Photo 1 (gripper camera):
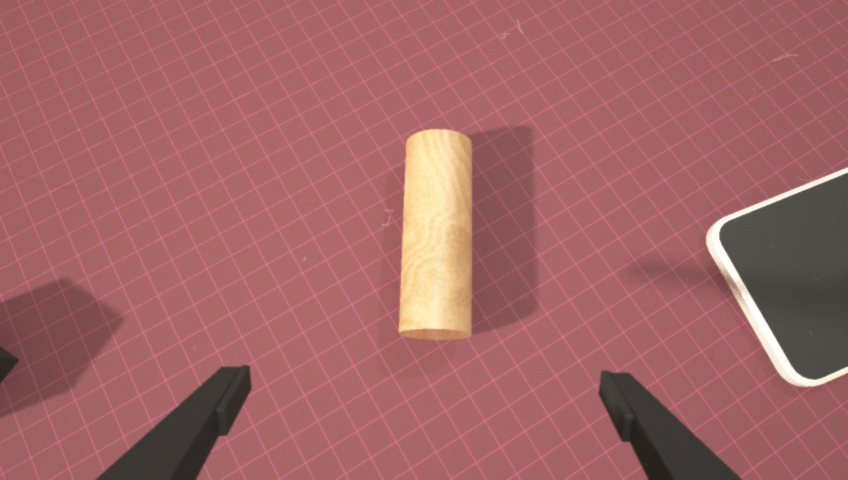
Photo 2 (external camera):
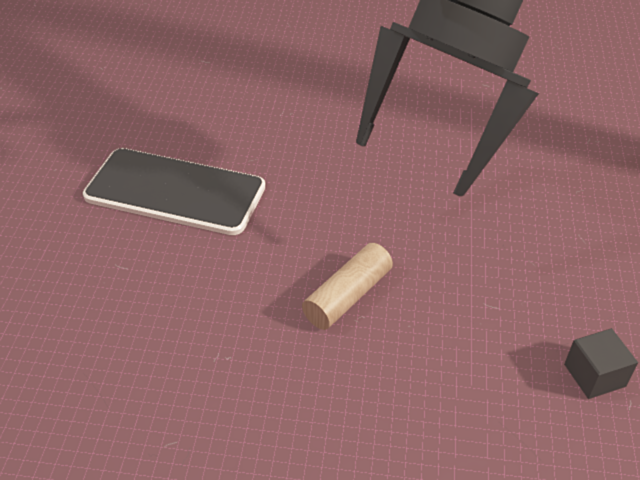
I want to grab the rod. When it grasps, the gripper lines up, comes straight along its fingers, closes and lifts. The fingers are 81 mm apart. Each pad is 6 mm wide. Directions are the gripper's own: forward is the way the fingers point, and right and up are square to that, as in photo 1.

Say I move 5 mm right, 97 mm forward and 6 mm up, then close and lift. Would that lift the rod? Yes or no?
Yes

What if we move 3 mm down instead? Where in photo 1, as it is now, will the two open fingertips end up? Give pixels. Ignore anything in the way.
[252, 388] and [597, 393]

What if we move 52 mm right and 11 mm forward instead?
[471, 357] and [796, 362]

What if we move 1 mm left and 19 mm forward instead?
[267, 339] and [575, 344]

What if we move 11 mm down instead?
[256, 418] and [596, 423]

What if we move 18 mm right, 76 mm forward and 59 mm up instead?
[359, 93] and [609, 97]

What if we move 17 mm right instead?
[322, 377] and [670, 382]

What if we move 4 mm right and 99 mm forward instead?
[334, 245] and [541, 248]

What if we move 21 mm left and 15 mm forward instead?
[187, 345] and [502, 349]
